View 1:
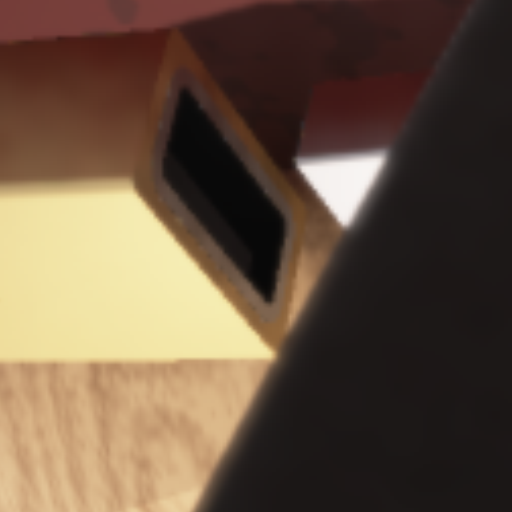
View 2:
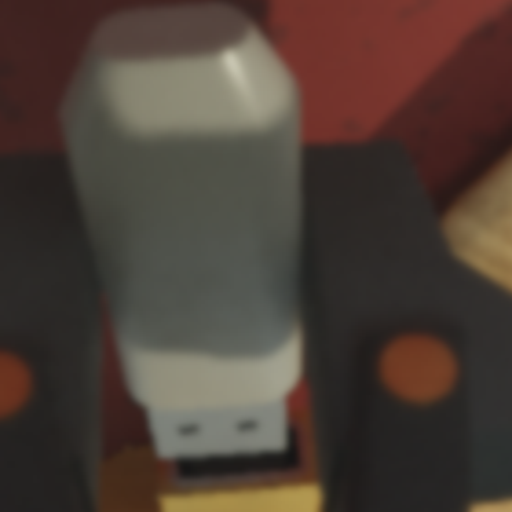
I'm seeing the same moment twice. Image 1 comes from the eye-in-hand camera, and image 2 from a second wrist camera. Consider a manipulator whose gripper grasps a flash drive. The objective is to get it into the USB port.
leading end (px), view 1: x=357, y=198
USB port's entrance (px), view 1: x=227, y=199
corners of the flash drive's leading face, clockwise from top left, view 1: x=310, y=80, x=415, y=228, x=402, y=307, x=290, y=163
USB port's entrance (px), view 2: x=237, y=452
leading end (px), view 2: x=220, y=433
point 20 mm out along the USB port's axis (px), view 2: x=240, y=353
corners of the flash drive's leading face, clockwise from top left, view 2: x=157, y=416, x=281, y=408, x=285, y=449, x=158, y=458
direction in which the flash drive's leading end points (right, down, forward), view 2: [0.08, 0.71, 0.70]
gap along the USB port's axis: 7.9 mm
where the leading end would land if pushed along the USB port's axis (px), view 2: x=220, y=468
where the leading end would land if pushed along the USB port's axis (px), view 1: x=204, y=206

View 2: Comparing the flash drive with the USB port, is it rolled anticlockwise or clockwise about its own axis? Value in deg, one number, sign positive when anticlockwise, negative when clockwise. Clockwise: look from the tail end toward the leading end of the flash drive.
-2

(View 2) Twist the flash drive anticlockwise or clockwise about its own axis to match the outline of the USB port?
anticlockwise

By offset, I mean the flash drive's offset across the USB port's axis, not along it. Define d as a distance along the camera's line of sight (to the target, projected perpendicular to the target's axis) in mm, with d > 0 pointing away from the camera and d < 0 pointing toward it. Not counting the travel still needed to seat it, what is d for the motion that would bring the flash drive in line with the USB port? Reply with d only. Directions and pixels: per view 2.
1.8

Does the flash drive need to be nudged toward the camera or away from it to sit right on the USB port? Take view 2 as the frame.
Away from it

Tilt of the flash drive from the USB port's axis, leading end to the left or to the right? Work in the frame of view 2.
right

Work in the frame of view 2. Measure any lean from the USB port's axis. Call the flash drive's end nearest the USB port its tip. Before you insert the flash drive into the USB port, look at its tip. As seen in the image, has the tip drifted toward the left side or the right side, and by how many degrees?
The right side, 3 degrees

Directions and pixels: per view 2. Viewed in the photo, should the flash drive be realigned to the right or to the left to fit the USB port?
Right

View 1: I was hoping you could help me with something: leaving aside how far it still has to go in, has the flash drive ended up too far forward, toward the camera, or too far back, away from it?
forward

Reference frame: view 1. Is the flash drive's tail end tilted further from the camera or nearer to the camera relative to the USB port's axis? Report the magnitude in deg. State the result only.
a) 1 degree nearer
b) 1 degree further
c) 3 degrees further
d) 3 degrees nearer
d

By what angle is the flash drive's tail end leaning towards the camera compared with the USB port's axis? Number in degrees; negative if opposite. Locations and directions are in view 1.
3
